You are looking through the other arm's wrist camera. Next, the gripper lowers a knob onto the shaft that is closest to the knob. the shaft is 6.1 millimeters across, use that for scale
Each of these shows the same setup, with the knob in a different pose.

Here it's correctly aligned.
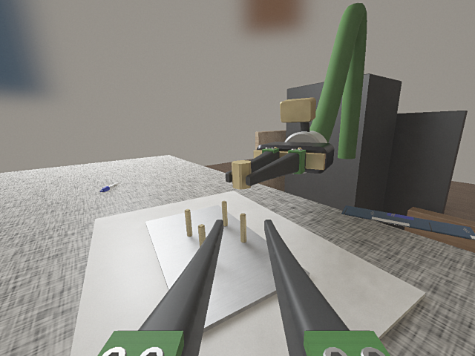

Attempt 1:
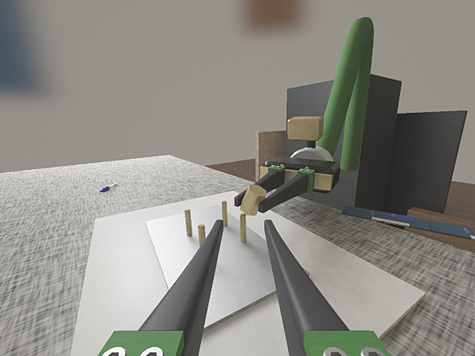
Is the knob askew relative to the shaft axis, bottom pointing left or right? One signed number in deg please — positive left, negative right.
22.0
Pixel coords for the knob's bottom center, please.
(248, 209)

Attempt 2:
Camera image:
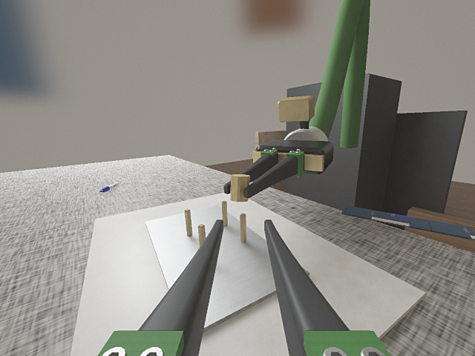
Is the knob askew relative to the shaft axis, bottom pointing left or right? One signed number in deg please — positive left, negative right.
4.0
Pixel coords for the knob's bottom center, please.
(239, 200)

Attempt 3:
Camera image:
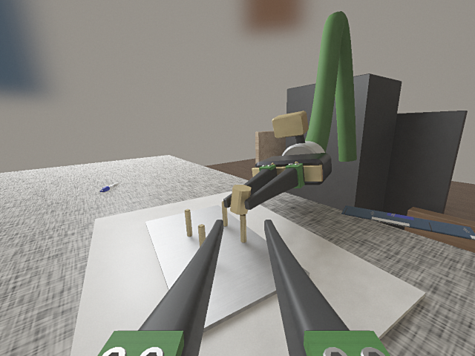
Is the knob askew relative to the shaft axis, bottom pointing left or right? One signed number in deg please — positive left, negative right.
8.2
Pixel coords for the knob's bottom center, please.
(239, 210)

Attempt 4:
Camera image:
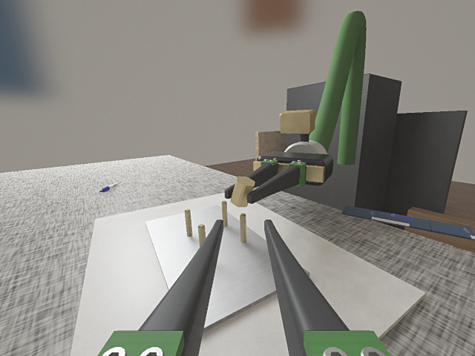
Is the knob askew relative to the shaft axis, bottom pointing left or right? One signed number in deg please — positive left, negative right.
16.9
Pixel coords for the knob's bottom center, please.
(239, 202)

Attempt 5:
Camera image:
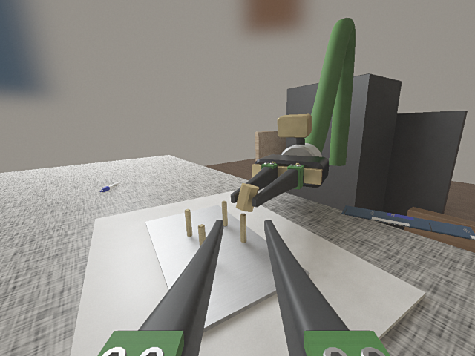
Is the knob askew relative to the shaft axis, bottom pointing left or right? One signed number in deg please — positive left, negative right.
16.1
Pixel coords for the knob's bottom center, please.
(244, 209)

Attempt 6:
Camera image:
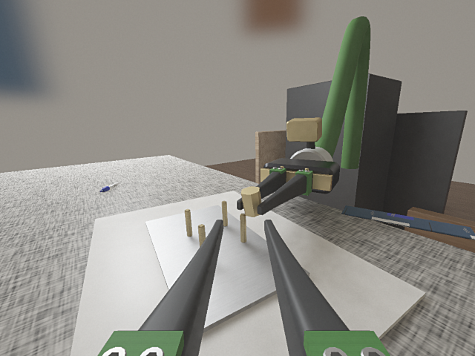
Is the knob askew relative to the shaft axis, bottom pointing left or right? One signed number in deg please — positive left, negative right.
-8.1
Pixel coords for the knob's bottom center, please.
(254, 212)

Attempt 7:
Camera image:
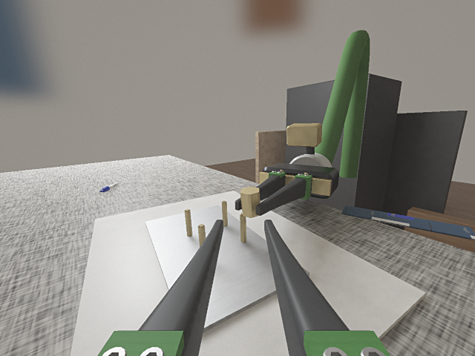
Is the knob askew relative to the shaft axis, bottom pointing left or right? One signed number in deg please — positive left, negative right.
-3.6
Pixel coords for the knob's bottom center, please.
(251, 213)
